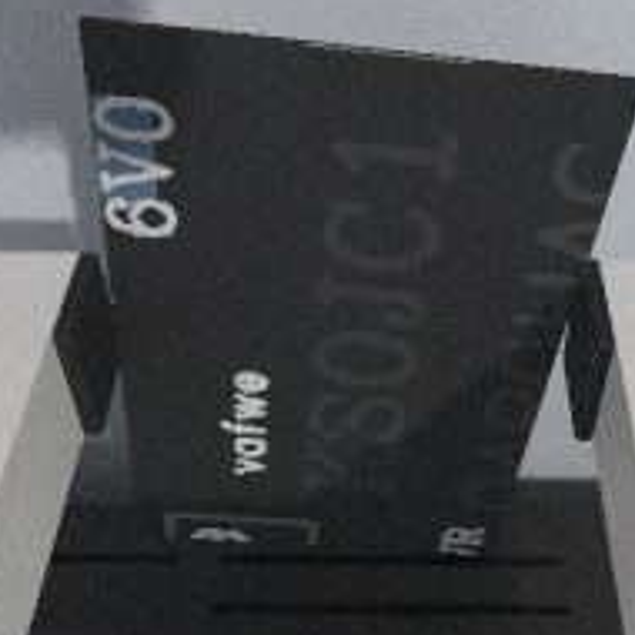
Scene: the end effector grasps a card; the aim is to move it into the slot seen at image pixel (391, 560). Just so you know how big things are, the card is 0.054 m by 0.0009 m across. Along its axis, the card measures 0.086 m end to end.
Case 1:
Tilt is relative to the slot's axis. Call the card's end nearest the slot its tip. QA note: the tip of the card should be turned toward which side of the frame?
Right
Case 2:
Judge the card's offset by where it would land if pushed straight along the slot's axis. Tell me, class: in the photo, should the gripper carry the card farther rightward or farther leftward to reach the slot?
It should carry it farther rightward.
